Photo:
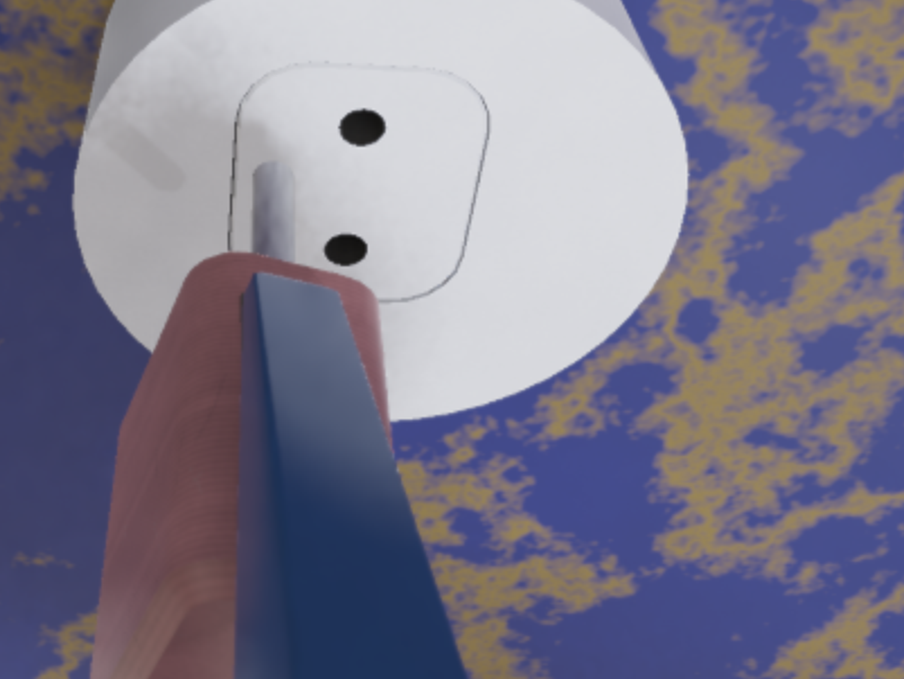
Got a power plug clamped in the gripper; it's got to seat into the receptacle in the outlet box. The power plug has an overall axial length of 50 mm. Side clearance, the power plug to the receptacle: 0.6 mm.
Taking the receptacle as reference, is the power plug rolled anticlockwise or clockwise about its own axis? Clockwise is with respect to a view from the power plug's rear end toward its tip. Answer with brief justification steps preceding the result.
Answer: Across its tip, its midline runs from (227,227) to (263,236)
Matched to the receptacle, that would run from (227,230) to (264,232)
So it's rolled about 15° clockwise
Answer: Clockwise

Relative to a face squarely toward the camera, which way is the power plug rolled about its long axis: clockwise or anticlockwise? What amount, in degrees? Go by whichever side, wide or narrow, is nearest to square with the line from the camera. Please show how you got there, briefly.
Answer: Across its tip, its midline runs from (227,227) to (263,236)
Square to the camera, that would run from (227,231) to (264,232)
So it's rolled about 17° clockwise
Answer: Clockwise, 17°

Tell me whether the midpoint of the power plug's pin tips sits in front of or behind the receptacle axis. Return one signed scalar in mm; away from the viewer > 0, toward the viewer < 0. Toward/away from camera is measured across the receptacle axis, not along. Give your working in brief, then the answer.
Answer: Tip at (245,231), receptacle at (353,191)
Gap along the axis ≈ 10.2 mm
Pushed straight in, it lands at (246,173)
Its miss has a component of 21.5 px toward the viewer
Scale that way ≈ 6.49 px/mm
Offset = 21.5 / 6.49 = 3.3 mm
Answer: -3.3

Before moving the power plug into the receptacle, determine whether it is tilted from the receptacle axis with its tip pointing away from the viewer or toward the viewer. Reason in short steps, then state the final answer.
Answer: Tip at (245,231)
10 mm back along its center line: (244,301)
If it were straight, that would be at (244,297)
The difference has a component of 4.6 px away from the viewer
At about 6.89 px/mm, that's 4.6 / 6.89 = 0.7 mm
Its rear end leans asin(0.7 / 10) = 4° that way, so its tip points toward the viewer
Answer: Toward

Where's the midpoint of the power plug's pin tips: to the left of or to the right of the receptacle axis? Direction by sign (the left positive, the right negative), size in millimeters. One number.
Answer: 12.6

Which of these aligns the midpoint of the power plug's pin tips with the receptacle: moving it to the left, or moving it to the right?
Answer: Right

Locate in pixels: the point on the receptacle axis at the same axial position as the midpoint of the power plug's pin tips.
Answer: (359,250)

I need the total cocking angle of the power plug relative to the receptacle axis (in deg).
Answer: 4°
